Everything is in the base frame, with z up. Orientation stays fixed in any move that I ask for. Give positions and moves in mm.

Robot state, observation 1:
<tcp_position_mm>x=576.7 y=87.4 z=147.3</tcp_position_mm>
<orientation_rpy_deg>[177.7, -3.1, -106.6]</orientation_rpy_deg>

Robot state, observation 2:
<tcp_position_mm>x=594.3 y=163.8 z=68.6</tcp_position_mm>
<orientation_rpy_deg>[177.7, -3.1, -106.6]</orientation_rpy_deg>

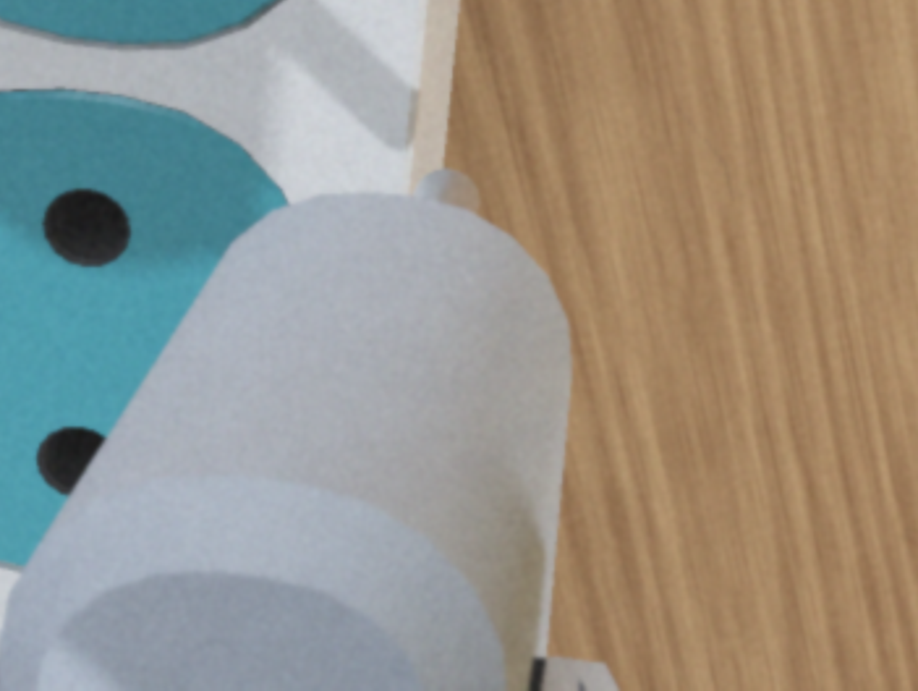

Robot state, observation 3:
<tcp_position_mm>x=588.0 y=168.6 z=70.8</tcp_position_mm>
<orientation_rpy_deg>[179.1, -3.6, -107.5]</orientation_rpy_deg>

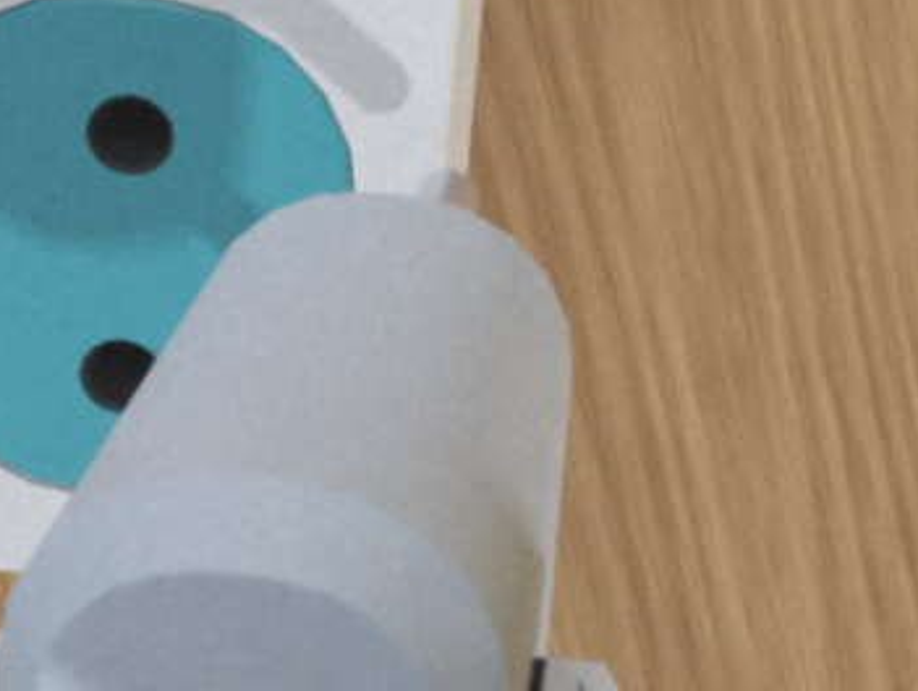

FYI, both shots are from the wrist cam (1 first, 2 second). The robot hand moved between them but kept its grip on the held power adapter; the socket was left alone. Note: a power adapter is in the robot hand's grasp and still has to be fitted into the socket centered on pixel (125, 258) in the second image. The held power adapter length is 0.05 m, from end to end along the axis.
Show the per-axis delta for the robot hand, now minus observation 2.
x=-6.3 y=4.8 z=2.2
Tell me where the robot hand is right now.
x=588.0 y=168.6 z=70.8
